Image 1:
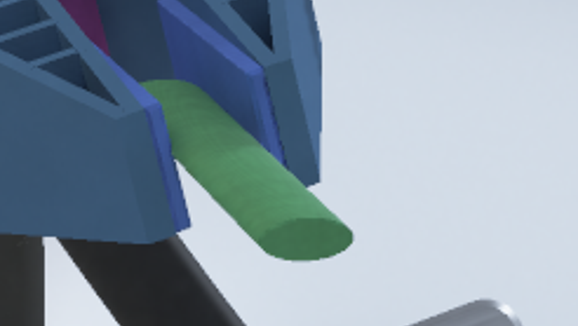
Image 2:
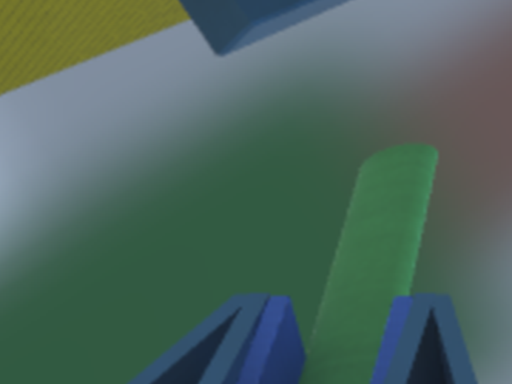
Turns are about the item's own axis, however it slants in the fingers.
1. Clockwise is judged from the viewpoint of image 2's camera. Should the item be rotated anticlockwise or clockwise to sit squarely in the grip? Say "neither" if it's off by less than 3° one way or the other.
Clockwise
